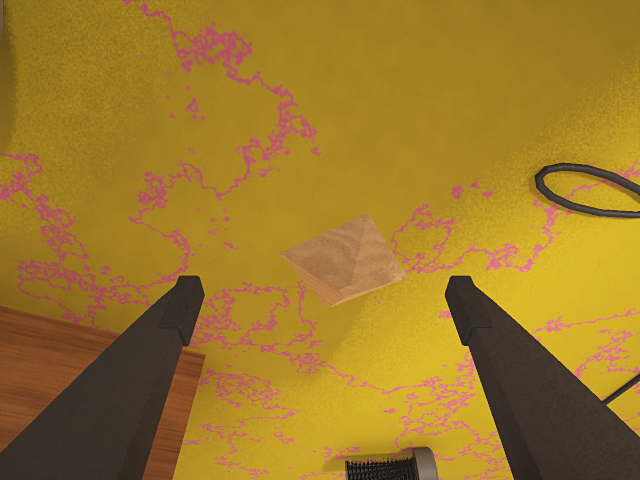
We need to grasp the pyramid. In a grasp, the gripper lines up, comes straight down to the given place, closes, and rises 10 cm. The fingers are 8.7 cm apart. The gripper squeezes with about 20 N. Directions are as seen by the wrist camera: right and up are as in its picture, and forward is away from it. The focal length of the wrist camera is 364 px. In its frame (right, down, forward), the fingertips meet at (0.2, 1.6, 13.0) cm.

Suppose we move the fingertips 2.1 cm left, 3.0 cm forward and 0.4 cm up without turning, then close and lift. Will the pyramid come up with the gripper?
No
